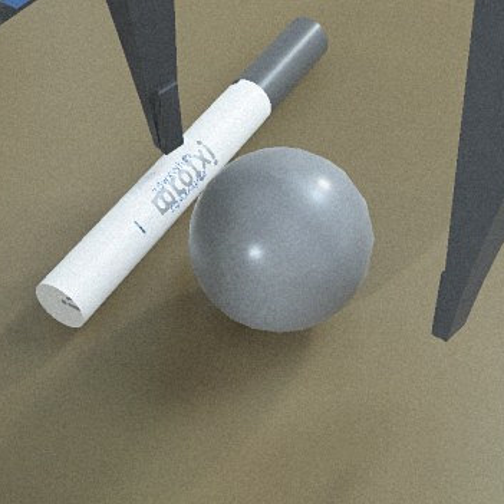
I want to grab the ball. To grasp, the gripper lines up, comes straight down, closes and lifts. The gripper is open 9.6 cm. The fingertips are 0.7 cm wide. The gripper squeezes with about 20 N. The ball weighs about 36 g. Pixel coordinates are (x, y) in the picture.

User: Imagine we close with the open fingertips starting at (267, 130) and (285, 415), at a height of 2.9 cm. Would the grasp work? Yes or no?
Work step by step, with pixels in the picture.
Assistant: Way in: clear.
The fingers overlap it by 1.9 cm from their tips.
Width at the pads: 4.6 cm
Once gripped, the pads press on it about 10° from head-on.
Weight: about 36 g
Center of mass: (280, 240), 0.2 cm horizontally from the middle of where it's gripped
The pads can hold that.
Answer: Yes
